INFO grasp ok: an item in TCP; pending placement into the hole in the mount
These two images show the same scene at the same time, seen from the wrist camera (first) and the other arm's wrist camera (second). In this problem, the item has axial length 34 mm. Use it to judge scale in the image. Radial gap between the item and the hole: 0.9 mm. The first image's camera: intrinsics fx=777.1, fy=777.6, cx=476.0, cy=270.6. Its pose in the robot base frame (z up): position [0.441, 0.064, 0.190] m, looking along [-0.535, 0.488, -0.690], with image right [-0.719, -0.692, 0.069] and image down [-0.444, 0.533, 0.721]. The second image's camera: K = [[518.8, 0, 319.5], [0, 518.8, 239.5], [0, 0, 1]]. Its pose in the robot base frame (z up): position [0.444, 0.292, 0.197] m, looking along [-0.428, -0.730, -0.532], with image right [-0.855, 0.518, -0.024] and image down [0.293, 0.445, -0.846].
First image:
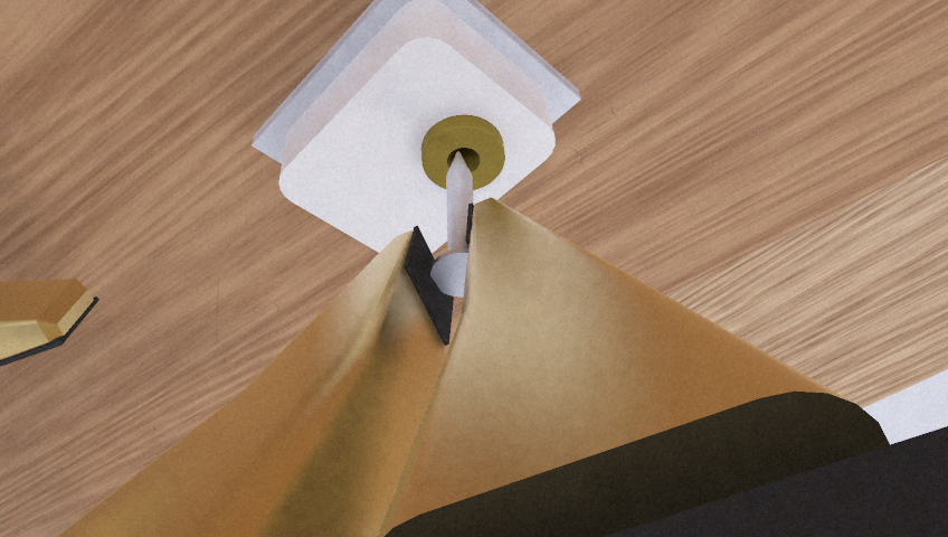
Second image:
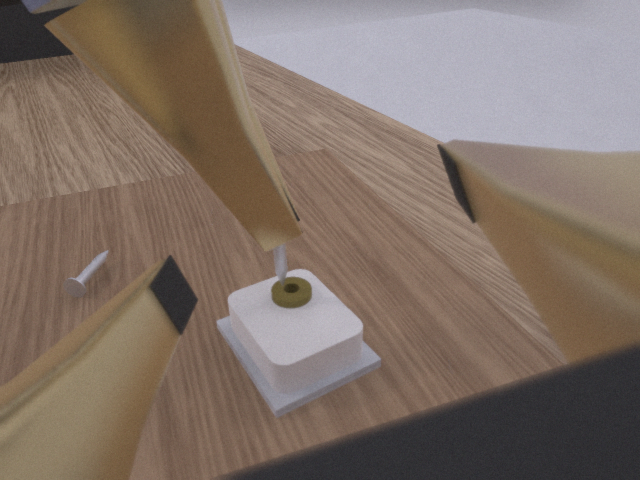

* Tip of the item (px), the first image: (458, 152)
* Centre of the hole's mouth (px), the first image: (463, 161)
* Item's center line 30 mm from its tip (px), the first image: (462, 258)
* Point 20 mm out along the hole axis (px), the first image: (469, 226)
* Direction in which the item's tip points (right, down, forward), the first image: [-0.04, -0.73, 0.68]
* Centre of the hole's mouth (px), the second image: (291, 288)
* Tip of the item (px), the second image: (282, 285)
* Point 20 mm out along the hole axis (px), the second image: (288, 249)
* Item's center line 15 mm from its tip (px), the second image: (280, 256)
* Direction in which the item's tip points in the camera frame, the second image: [0.02, 0.83, 0.56]
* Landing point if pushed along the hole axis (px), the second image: (282, 288)
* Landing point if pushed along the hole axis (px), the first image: (457, 147)
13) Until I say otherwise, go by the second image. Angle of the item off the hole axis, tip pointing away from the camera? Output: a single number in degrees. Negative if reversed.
2
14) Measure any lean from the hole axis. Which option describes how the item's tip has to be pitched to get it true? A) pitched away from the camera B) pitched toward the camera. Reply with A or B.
B
